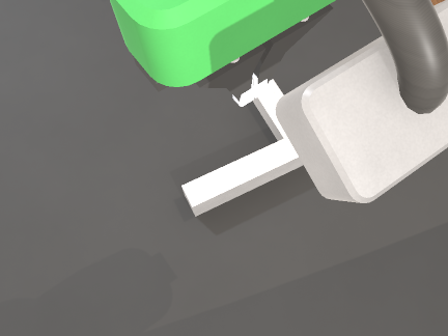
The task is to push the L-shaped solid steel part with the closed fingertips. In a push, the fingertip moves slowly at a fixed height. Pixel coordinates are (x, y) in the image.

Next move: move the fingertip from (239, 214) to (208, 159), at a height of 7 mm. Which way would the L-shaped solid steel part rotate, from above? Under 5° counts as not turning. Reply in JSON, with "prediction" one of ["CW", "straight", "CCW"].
{"prediction": "CW"}
